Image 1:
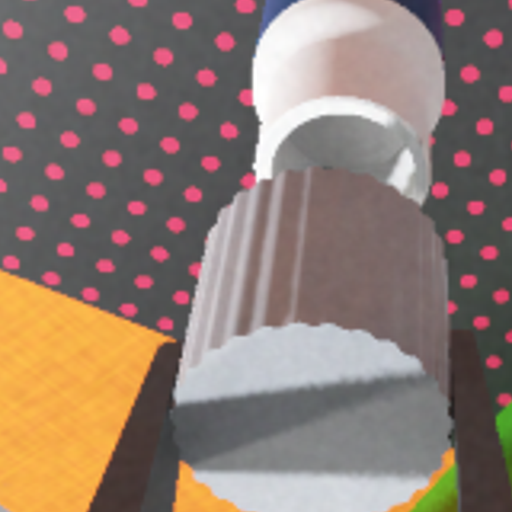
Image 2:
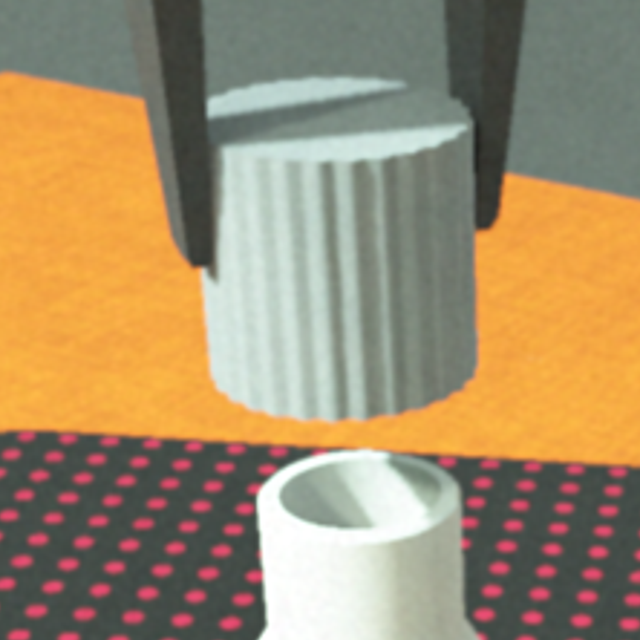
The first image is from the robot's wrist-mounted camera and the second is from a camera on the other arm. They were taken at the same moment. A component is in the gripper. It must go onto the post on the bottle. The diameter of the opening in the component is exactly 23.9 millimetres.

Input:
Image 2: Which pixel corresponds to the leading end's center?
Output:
[346, 366]
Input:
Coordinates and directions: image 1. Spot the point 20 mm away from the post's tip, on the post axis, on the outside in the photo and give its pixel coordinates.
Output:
[337, 266]
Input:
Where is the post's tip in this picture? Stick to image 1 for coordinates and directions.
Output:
[343, 175]
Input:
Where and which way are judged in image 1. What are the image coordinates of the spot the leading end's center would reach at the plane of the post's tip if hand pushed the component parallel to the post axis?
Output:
[332, 190]
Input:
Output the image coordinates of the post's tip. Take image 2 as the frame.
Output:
[360, 492]
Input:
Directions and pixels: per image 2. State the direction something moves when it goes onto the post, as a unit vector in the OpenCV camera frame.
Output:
[-0.03, 0.86, 0.50]
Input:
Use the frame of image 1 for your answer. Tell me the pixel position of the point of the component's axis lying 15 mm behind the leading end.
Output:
[319, 347]
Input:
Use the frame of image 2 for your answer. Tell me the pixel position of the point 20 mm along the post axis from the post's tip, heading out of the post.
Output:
[351, 333]
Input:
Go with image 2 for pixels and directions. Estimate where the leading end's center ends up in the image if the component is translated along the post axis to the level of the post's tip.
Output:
[354, 503]
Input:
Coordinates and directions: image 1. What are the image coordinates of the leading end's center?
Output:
[326, 268]
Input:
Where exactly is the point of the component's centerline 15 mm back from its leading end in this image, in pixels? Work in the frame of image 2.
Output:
[338, 238]
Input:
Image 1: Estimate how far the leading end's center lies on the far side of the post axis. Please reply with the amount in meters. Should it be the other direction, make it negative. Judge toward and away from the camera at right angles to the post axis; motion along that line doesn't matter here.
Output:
0.003
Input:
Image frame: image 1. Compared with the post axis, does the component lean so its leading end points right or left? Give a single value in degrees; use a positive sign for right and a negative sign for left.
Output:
0
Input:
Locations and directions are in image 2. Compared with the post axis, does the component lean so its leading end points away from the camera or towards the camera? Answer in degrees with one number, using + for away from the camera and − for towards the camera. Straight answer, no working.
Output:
0
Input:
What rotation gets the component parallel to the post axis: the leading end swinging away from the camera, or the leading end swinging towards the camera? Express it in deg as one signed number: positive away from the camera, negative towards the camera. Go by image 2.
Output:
0
